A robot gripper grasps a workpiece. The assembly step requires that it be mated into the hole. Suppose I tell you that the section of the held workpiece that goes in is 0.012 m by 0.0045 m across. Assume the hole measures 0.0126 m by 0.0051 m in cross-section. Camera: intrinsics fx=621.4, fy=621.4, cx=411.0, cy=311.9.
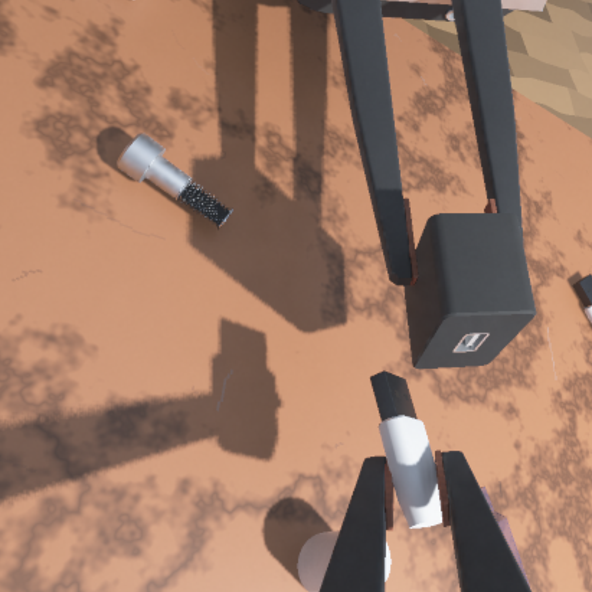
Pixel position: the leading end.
(388, 377)
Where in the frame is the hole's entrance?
(470, 342)
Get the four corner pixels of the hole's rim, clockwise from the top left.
(467, 334), (487, 333), (473, 350), (454, 351)
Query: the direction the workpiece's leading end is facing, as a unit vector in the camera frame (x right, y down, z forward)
[-0.27, -0.87, 0.40]
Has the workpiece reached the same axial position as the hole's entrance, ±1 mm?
No
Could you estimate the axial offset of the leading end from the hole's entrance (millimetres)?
6 mm
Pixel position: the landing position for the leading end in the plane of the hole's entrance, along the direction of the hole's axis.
(385, 355)
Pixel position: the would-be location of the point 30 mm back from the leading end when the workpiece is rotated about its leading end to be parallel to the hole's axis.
(400, 501)
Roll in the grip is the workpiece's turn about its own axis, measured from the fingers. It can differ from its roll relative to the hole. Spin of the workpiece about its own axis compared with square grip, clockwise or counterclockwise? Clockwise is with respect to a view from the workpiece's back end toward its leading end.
Counterclockwise
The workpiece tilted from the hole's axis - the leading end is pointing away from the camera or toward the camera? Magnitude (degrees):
Away, 3°
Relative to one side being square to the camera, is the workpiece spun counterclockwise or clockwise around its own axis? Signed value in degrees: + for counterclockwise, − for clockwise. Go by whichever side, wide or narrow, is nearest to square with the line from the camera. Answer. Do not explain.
23
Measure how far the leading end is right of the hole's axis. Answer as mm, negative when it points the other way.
-22
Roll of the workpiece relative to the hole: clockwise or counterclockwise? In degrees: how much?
Counterclockwise, 36°
